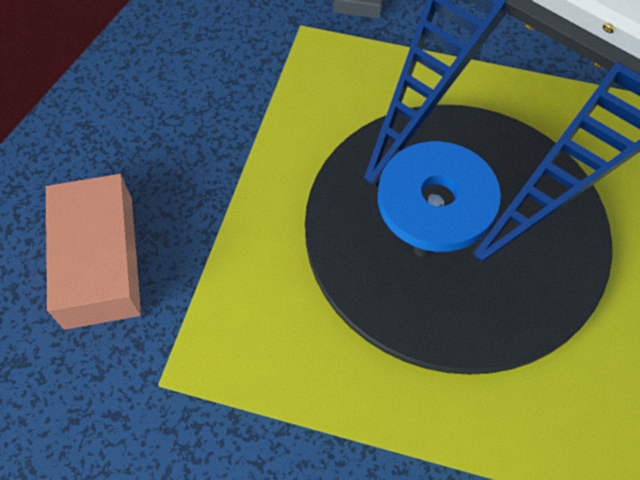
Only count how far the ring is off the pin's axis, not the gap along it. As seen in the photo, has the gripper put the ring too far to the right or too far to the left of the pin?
It has put it too far to the right.
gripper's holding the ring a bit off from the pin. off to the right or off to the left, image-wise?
to the right
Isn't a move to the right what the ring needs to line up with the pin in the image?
No
